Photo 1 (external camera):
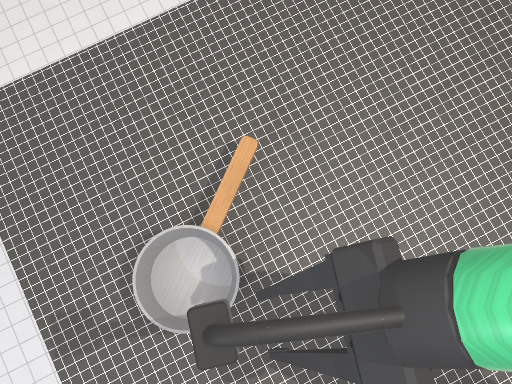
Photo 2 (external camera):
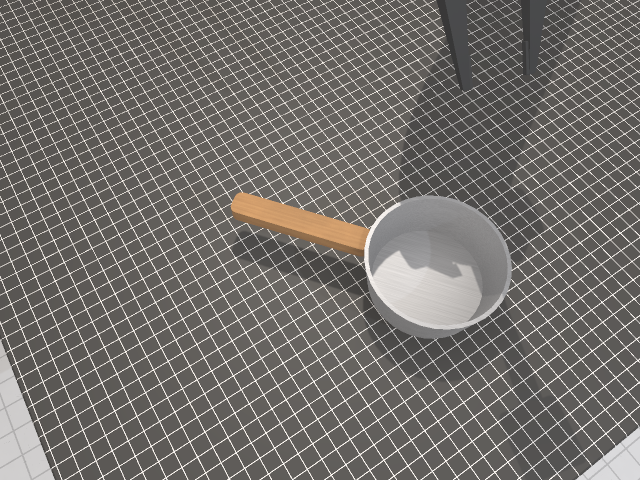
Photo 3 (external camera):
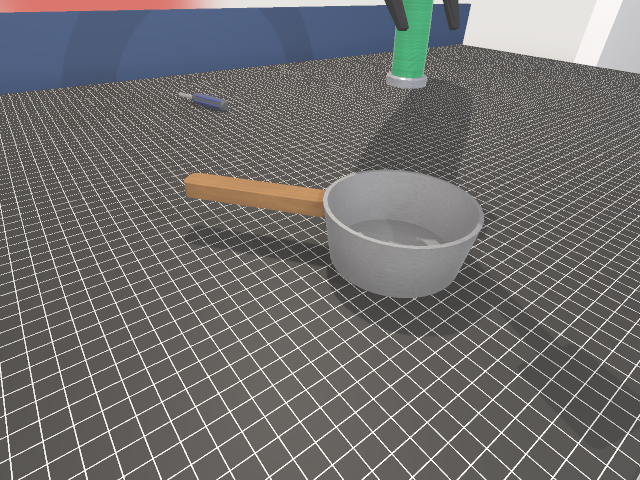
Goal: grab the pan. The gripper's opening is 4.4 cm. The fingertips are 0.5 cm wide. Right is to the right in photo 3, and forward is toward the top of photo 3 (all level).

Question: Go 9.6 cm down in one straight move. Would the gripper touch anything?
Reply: No
